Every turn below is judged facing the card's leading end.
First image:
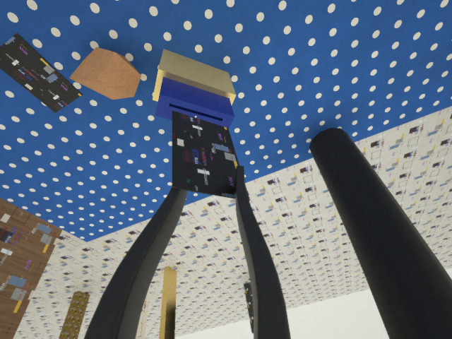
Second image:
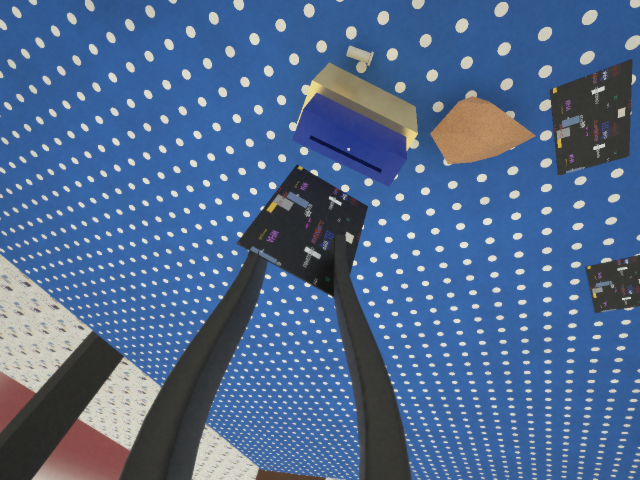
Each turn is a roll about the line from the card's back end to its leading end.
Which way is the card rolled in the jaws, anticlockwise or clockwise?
anticlockwise
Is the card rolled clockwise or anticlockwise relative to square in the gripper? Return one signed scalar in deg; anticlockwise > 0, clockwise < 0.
26.8
